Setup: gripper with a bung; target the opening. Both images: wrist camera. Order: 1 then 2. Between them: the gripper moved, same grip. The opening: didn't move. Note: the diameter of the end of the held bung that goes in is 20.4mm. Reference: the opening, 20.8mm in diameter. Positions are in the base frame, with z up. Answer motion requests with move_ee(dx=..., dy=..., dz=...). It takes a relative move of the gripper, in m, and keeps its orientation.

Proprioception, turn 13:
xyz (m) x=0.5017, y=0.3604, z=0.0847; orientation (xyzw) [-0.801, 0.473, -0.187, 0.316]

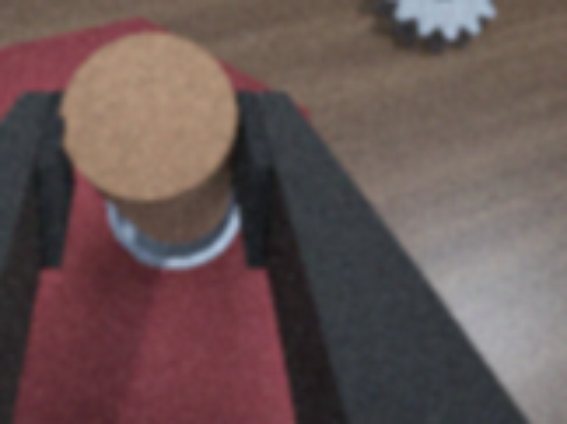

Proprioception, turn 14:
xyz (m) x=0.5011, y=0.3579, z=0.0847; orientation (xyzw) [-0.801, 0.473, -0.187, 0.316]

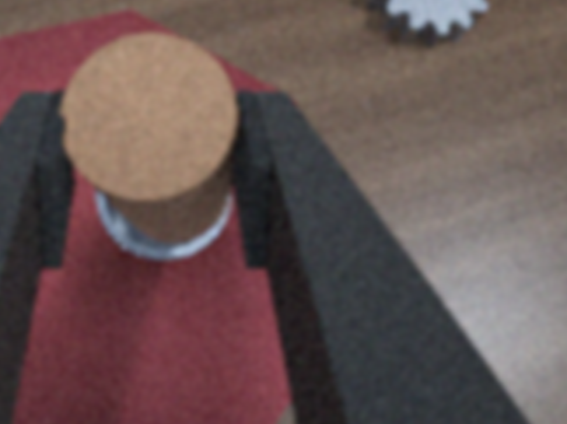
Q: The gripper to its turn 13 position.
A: move_ee(dx=0.0006, dy=0.0025, dz=0.0000)
